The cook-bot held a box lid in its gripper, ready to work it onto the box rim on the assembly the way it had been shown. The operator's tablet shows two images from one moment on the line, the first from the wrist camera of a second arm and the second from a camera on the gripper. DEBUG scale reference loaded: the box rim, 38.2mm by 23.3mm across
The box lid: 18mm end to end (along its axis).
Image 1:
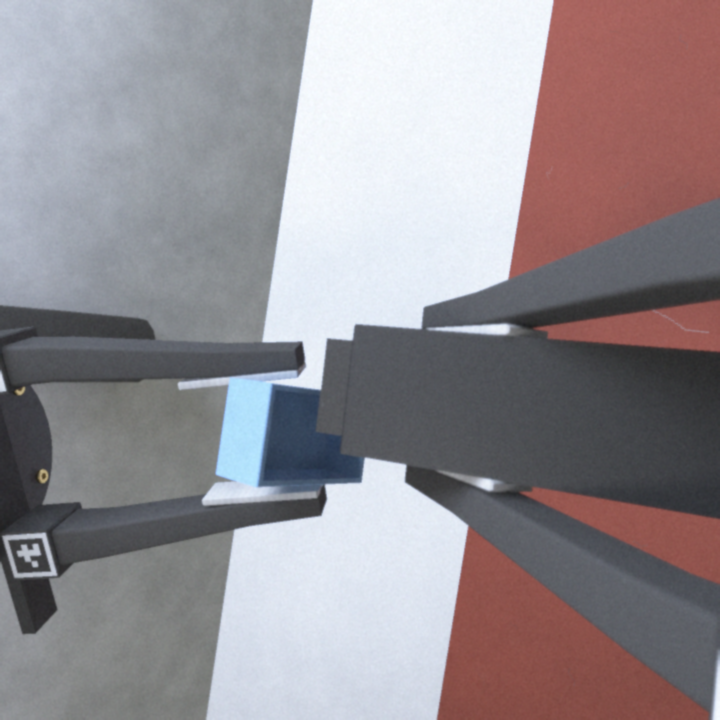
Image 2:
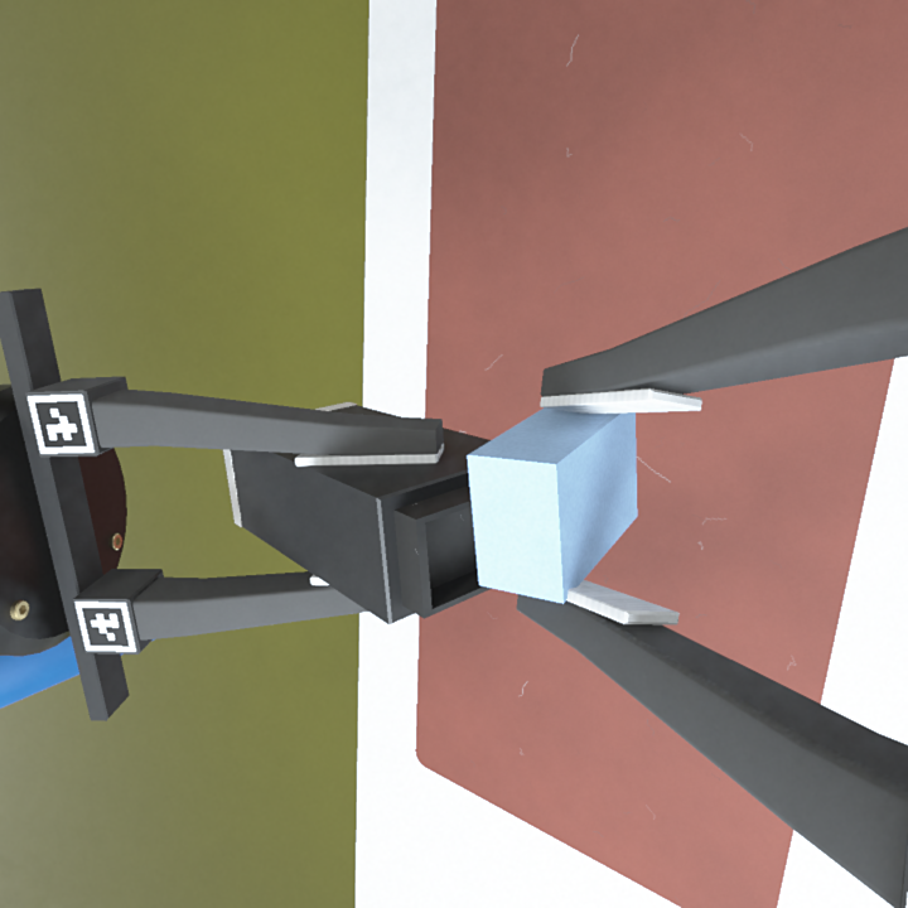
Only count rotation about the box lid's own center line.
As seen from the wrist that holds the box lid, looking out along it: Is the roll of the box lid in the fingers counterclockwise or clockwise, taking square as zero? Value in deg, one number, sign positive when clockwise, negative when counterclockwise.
-22

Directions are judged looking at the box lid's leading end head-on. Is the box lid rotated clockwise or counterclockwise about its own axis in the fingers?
clockwise

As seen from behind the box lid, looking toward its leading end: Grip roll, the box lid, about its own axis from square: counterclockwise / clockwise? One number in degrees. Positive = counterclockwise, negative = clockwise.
+22
